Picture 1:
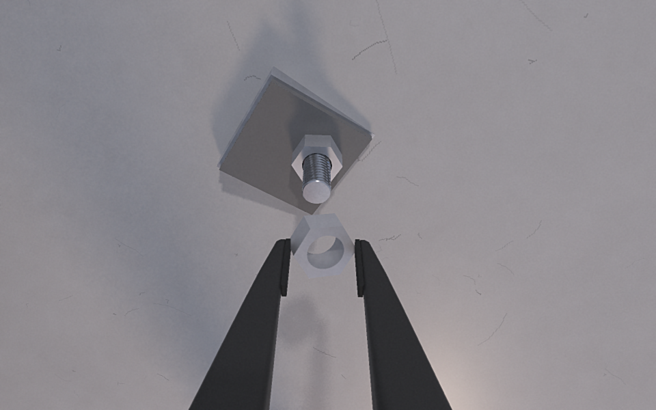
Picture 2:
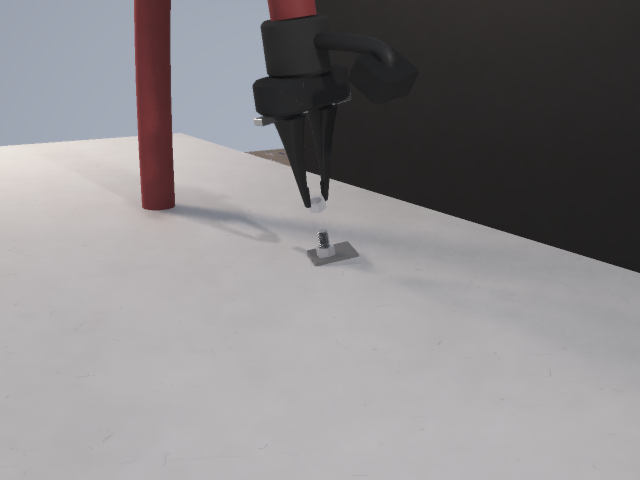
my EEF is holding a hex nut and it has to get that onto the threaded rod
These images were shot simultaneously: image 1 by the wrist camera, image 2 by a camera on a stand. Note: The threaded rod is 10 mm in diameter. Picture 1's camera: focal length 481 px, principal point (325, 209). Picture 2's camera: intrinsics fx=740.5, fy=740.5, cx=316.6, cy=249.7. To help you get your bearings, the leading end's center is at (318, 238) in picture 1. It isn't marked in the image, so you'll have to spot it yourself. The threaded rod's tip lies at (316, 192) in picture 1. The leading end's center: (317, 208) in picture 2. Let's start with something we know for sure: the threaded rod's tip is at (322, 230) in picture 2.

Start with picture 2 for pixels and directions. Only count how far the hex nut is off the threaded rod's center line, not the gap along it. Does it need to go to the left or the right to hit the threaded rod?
right
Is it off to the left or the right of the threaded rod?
left
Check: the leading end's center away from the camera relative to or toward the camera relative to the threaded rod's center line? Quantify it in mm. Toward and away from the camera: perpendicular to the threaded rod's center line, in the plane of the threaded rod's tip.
0 mm
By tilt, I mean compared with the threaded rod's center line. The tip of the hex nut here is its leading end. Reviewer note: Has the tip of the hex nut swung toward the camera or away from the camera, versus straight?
The tip has swung 19° away from the camera.
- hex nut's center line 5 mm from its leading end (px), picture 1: (322, 246)
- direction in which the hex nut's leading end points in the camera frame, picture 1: [-0.26, -0.43, 0.87]
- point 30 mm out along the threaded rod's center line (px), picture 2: (316, 200)
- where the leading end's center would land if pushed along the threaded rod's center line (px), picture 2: (321, 230)
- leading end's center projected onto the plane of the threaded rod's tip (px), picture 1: (318, 193)
